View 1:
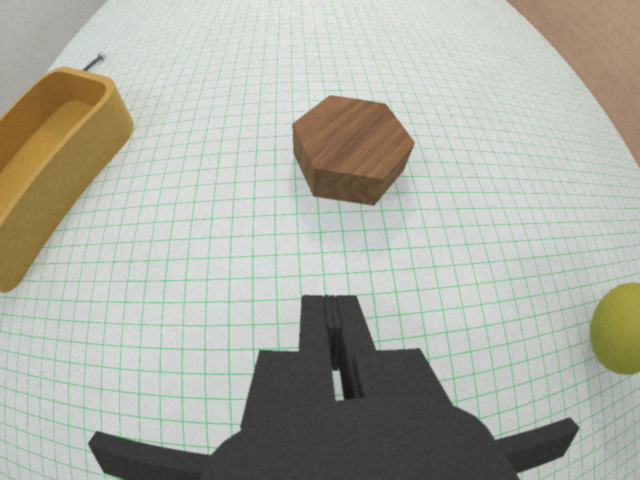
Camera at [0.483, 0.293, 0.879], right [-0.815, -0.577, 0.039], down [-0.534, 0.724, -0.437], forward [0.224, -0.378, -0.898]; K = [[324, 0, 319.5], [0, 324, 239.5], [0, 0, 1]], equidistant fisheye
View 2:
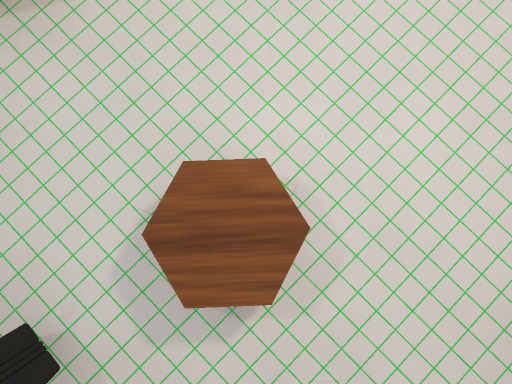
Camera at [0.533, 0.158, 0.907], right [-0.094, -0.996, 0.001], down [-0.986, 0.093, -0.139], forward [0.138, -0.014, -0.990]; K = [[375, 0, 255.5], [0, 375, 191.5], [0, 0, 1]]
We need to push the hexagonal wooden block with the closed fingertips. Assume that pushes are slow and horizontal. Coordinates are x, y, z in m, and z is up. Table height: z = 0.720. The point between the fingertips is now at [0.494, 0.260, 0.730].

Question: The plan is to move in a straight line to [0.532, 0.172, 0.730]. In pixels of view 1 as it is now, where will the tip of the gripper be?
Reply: [359, 158]

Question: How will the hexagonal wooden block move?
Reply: It slides, and turns counterclockwise by about 10° (seen from above).

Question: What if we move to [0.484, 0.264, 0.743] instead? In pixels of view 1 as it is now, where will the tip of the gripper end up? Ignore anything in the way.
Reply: [346, 329]

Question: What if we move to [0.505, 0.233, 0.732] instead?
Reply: [342, 257]
